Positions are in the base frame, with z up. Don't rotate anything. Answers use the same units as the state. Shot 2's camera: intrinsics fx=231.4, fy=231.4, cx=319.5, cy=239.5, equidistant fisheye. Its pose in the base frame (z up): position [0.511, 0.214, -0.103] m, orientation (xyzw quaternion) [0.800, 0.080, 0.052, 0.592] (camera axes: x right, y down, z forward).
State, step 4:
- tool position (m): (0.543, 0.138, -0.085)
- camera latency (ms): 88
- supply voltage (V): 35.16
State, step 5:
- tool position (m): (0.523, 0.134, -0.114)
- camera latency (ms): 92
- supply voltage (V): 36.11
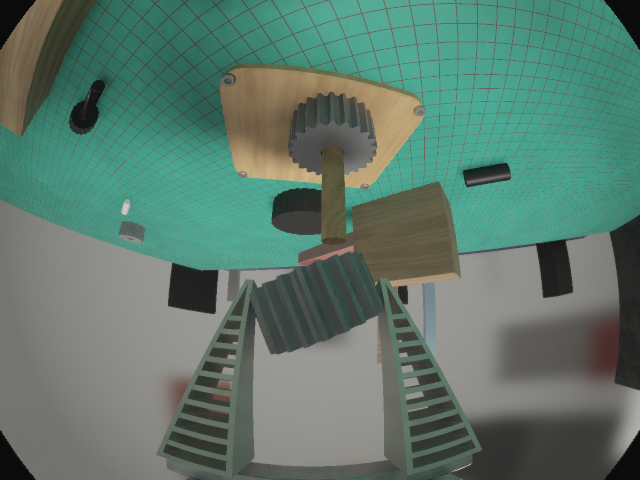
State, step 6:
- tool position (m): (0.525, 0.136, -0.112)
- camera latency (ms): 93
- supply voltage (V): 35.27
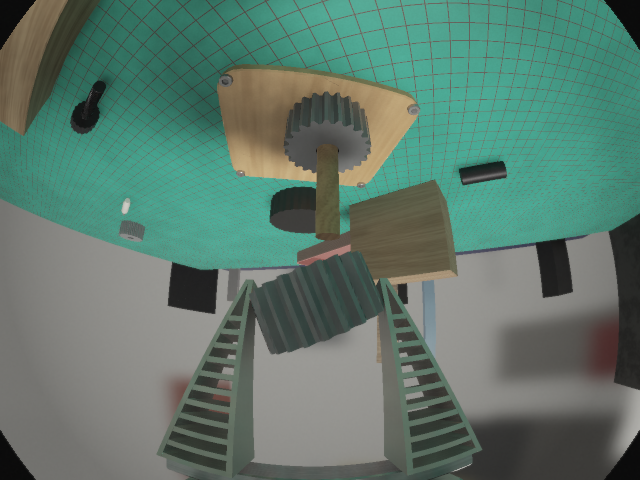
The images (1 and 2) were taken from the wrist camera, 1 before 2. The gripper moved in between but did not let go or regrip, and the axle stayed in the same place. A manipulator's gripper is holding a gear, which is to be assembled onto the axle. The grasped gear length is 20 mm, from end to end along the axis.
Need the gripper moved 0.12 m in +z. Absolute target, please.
(0.525, 0.136, 0.008)
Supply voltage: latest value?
35.27 V
